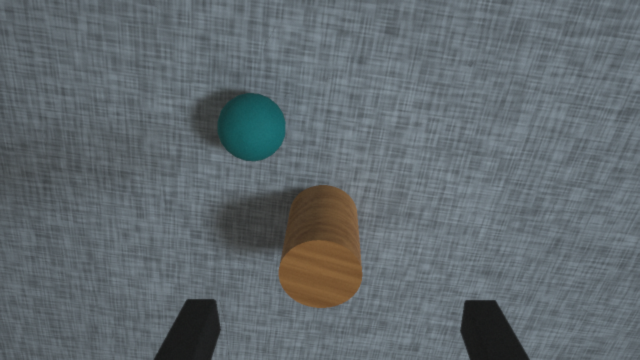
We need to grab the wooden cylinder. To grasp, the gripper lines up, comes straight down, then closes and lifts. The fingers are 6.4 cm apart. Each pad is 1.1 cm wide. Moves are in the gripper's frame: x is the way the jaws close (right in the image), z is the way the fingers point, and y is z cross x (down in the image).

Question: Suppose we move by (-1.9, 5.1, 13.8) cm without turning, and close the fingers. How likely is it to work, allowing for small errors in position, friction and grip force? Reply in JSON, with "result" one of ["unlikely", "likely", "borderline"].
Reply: {"result": "borderline"}
